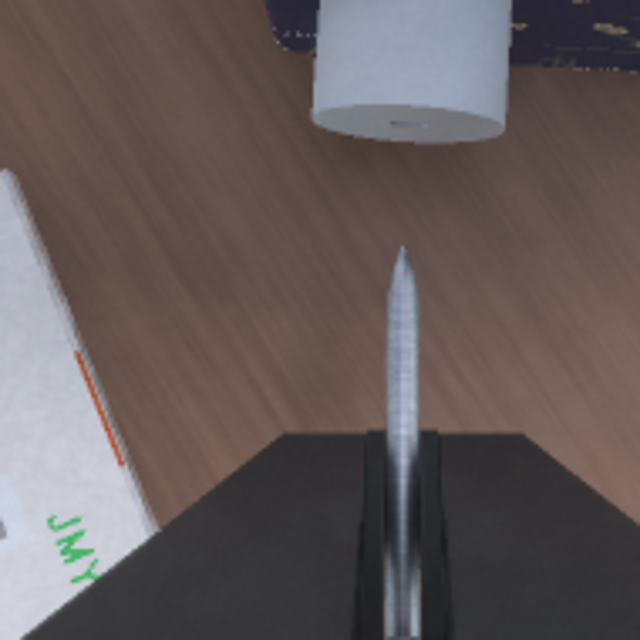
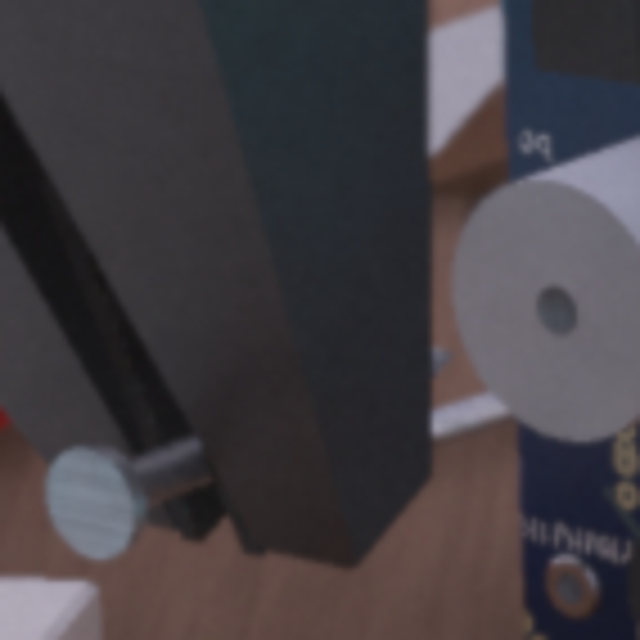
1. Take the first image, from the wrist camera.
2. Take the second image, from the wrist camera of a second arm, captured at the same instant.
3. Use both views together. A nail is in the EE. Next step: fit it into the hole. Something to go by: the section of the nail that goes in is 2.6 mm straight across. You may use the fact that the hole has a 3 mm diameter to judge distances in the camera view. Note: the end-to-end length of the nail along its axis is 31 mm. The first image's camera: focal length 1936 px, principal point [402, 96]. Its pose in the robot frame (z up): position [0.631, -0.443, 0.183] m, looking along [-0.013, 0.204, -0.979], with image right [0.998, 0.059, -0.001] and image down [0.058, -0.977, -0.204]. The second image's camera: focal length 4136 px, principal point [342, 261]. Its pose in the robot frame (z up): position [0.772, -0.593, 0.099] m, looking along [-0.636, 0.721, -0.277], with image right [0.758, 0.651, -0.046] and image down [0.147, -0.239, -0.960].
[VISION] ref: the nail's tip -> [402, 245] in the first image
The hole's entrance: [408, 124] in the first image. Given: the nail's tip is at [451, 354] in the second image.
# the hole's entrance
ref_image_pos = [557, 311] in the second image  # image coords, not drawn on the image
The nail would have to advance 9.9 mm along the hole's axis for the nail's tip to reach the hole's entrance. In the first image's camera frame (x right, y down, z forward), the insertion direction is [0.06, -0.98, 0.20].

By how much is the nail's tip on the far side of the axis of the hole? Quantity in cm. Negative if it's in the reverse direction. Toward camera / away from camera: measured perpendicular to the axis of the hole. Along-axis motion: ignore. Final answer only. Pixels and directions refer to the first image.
0.0
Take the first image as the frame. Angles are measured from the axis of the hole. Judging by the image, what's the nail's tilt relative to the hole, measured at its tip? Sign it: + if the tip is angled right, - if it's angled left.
-3°
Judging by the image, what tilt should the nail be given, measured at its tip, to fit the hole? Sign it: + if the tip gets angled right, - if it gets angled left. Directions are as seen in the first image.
3°
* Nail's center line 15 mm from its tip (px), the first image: [402, 436]
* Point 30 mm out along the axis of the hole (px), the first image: [385, 503]
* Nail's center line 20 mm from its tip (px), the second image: [227, 446]
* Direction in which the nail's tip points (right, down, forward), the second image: [0.61, -0.23, 0.76]
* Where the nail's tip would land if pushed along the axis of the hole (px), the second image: [558, 310]
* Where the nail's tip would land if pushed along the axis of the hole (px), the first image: [410, 124]
